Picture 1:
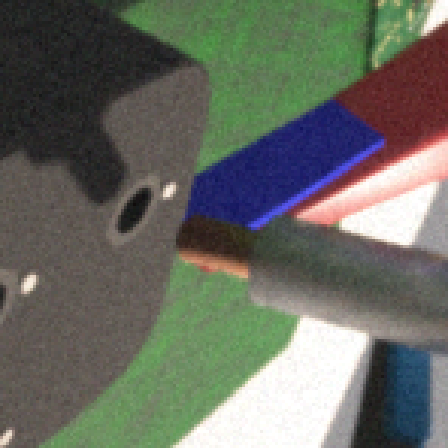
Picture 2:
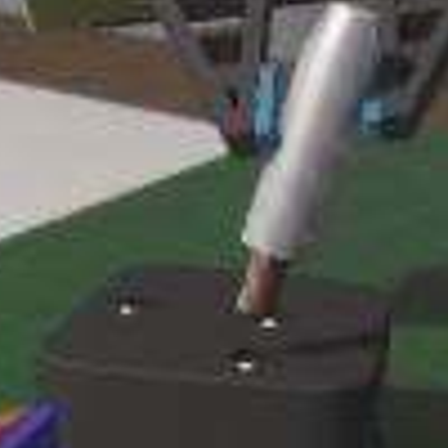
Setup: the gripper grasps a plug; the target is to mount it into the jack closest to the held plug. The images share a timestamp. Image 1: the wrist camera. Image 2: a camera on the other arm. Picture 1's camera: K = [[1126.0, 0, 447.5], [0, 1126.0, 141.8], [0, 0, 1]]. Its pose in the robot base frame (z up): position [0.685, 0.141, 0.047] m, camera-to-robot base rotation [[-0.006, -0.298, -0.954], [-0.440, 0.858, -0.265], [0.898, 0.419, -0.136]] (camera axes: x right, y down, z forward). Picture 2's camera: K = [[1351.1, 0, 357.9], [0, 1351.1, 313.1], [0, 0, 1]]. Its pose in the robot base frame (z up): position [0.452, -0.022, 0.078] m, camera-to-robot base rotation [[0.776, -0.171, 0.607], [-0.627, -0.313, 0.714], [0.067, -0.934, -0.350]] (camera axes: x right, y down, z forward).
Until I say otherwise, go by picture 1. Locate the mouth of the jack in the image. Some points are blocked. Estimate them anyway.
(134, 209)

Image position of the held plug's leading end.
(184, 235)

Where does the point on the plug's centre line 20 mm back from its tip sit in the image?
(344, 278)

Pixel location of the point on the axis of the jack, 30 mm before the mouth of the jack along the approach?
(357, 339)

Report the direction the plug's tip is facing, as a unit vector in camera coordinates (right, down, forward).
[-0.93, -0.21, 0.29]

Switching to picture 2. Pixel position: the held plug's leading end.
(253, 313)

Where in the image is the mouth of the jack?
(252, 355)

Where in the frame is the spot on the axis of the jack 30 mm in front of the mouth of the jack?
(263, 155)

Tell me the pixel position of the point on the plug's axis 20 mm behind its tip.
(295, 189)

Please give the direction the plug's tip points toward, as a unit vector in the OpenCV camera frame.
[-0.32, 0.89, 0.32]

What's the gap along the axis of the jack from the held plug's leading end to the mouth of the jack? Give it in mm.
6.6 mm

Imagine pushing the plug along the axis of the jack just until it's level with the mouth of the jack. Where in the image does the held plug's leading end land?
(251, 356)

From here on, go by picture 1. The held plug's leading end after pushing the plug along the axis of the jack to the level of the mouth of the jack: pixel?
(137, 208)

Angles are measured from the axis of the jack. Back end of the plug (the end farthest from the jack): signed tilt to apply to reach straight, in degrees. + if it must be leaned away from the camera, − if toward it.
8°

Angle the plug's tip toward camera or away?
toward

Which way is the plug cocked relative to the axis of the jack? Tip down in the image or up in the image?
down

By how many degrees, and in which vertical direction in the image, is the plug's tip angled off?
13° down

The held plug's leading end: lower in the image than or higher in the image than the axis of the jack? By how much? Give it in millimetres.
0.3 mm higher

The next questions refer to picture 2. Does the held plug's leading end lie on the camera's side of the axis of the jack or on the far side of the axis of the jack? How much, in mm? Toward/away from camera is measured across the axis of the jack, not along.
0.5 mm to the camera's side
